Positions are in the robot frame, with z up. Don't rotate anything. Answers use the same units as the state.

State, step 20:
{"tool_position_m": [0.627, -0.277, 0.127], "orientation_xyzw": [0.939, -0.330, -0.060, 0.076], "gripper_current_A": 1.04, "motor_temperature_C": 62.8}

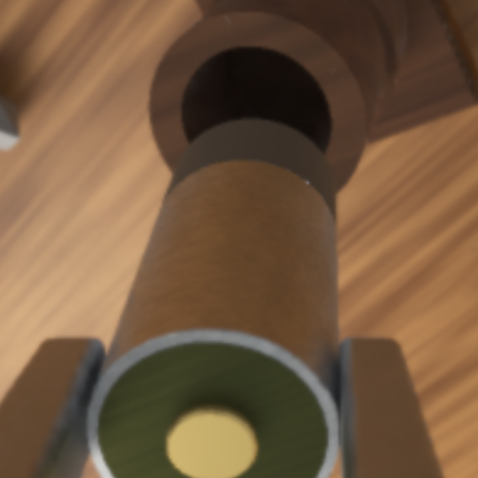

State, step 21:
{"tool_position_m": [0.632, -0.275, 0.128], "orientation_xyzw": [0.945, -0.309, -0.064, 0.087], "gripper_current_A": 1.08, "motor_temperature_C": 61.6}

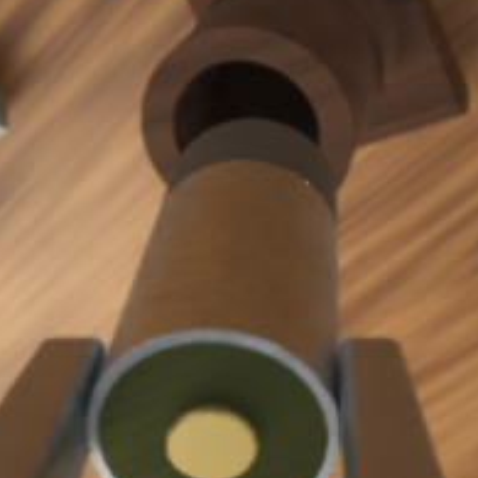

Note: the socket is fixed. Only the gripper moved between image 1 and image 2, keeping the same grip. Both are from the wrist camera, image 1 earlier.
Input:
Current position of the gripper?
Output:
[0.632, -0.275, 0.128]
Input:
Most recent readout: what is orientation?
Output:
[0.945, -0.309, -0.064, 0.087]
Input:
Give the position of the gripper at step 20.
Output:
[0.627, -0.277, 0.127]
